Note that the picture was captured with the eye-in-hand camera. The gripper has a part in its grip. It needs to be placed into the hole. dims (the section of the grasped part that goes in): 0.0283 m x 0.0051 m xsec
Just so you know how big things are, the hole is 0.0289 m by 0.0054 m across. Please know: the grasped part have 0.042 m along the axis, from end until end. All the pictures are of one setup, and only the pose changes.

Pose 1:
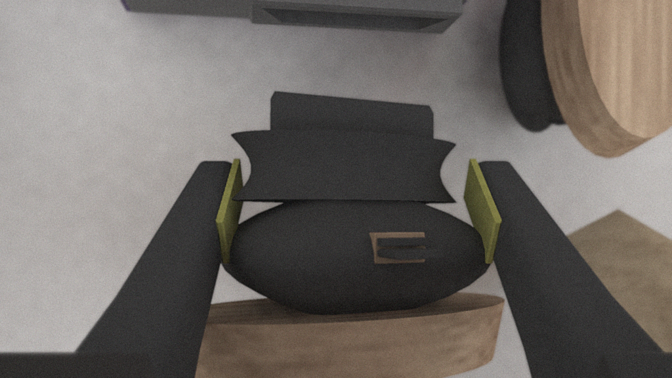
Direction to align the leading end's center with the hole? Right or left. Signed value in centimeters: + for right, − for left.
0.07

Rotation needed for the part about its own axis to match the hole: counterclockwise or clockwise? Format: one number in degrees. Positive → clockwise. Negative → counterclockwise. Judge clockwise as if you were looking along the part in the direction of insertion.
-14

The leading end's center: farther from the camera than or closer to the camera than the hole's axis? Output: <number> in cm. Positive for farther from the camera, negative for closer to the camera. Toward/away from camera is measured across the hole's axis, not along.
0.40
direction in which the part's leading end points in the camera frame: [0.00, -1.00, 0.06]

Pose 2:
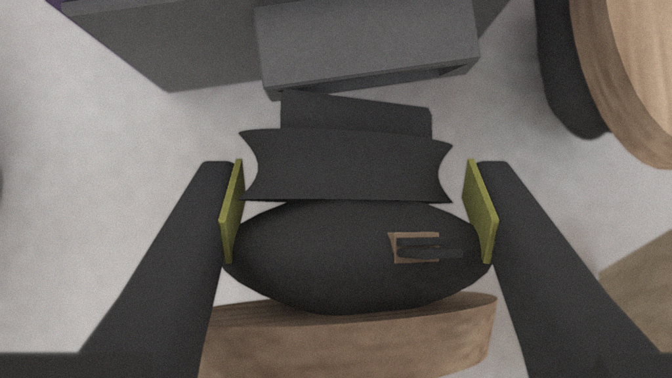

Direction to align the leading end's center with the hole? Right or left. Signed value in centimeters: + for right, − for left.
0.31

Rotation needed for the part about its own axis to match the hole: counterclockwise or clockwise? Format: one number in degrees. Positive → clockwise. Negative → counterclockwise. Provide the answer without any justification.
-30

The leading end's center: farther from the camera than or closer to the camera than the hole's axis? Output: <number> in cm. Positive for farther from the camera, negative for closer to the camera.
0.45
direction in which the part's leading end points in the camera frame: [0.00, -1.00, 0.06]

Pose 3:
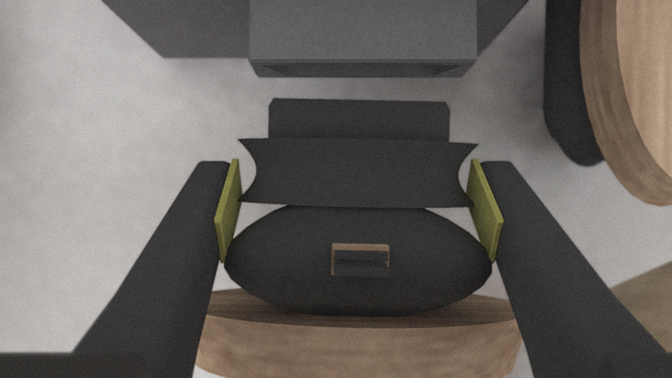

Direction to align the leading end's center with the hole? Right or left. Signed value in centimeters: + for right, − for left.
0.04

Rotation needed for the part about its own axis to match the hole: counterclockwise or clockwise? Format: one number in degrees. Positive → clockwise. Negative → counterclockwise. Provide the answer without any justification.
0

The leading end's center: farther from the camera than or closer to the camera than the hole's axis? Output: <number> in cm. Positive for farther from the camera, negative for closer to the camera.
0.68
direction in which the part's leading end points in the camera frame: [0.02, -1.00, -0.04]

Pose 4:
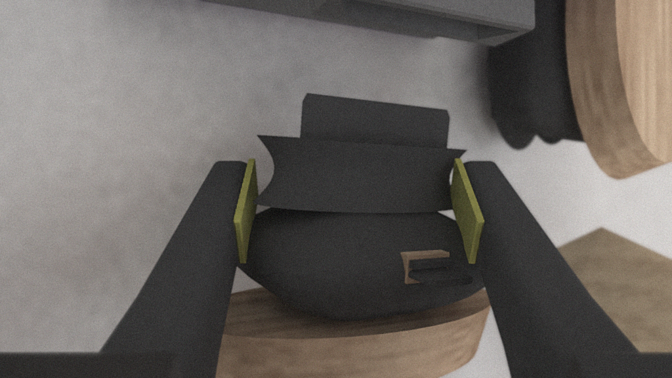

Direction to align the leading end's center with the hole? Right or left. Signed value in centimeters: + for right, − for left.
0.79

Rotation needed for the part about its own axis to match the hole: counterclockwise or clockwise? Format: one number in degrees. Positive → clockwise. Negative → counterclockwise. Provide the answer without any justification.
-7

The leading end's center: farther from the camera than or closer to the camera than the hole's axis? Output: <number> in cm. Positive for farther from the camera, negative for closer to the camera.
1.00
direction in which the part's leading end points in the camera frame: [0.07, -0.99, -0.10]
